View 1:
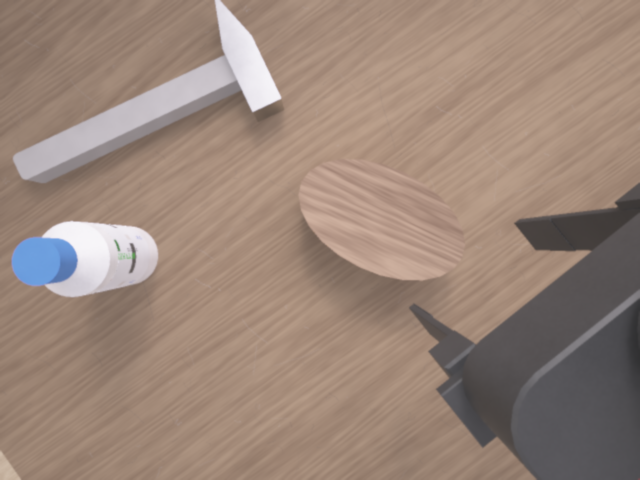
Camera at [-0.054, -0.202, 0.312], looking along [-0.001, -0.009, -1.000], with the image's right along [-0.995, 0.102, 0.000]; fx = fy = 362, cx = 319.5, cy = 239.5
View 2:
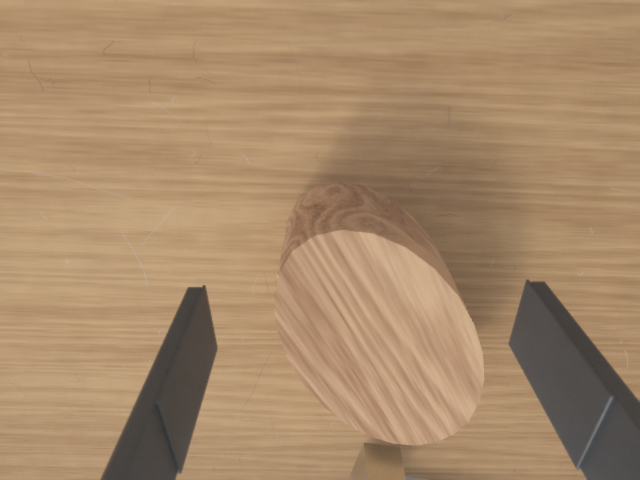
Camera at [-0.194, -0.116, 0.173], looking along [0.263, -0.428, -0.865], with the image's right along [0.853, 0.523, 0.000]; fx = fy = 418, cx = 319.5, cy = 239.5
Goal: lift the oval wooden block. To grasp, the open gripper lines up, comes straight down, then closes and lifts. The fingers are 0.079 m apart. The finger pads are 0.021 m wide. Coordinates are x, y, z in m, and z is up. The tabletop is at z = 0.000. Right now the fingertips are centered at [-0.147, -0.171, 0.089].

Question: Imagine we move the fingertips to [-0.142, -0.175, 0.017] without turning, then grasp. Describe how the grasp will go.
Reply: It slips out as the fingers close.
